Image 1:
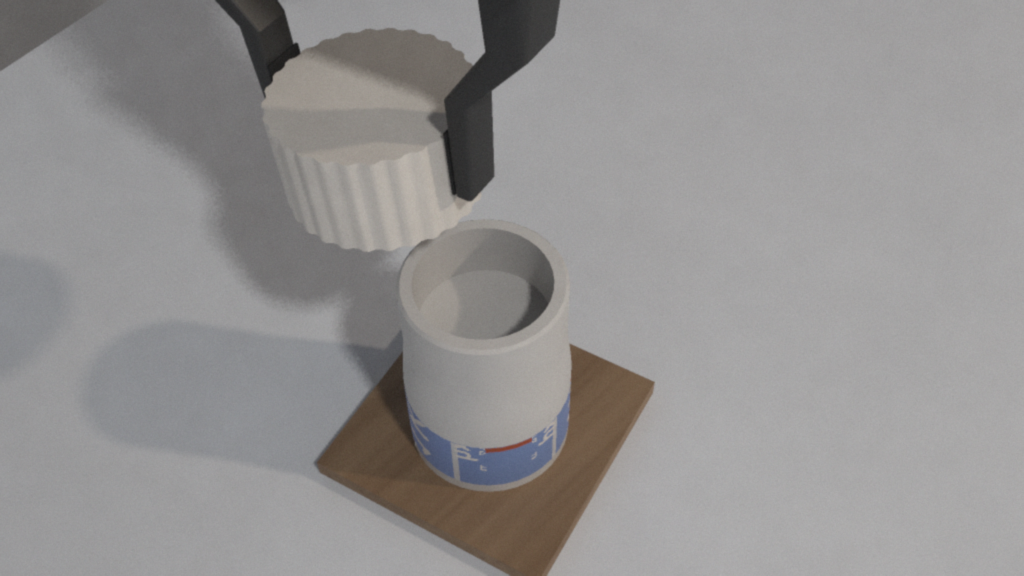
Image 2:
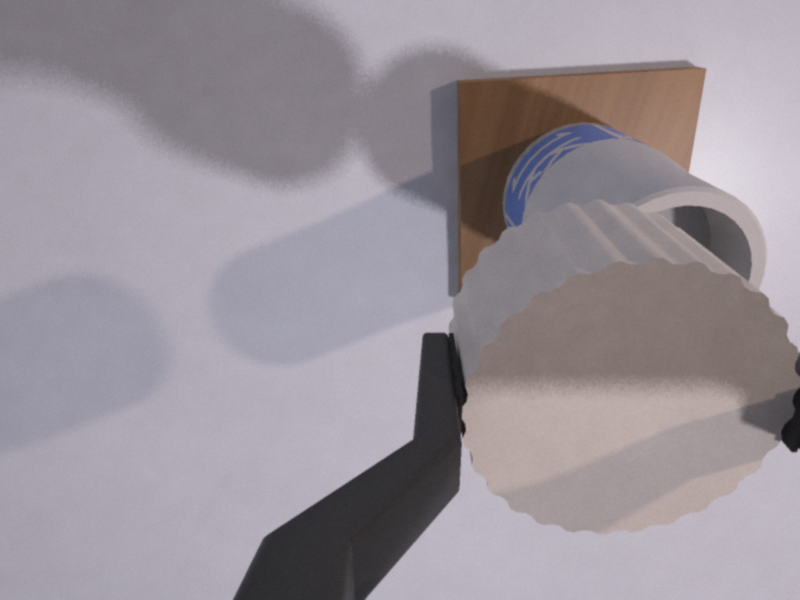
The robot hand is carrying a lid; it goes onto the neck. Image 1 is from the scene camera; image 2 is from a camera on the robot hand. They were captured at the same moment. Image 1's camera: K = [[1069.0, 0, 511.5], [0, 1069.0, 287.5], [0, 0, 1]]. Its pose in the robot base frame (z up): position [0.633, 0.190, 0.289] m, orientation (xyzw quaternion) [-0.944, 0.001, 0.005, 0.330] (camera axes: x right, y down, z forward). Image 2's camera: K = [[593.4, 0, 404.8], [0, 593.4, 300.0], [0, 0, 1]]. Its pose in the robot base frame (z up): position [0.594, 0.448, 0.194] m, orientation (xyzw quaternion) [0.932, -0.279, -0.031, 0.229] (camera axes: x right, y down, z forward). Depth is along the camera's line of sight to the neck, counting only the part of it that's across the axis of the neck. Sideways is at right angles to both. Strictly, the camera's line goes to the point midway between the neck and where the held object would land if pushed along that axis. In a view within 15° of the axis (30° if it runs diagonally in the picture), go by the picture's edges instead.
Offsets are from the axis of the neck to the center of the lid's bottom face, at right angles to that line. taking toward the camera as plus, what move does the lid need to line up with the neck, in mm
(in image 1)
+19.3 mm

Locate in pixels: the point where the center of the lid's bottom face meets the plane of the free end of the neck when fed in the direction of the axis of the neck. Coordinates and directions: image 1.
[395, 233]

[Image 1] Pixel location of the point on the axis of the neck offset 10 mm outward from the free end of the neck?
[481, 256]

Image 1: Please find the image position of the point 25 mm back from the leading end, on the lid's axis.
[371, 100]

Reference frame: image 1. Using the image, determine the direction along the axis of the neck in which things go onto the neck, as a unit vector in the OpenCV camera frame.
[0.01, 0.62, 0.78]

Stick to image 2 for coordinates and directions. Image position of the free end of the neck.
[671, 283]

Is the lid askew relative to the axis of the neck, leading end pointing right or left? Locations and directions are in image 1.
Right

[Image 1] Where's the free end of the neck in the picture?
[482, 281]

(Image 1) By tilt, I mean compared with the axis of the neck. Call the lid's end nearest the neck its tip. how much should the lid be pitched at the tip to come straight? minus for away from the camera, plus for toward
-3°

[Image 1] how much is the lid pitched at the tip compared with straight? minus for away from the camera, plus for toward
+3°

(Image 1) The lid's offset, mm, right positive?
-21.6 mm

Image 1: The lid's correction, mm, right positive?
21.6 mm

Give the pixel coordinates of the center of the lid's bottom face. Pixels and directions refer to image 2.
[579, 327]

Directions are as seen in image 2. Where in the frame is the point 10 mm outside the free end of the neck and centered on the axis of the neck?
[693, 302]

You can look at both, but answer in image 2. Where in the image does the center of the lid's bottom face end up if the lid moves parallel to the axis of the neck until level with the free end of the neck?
[548, 281]

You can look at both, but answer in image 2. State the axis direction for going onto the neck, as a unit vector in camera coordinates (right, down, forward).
[-0.07, -0.44, 0.89]

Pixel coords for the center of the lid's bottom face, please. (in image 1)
[387, 178]

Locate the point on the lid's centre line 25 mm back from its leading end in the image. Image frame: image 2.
[621, 403]
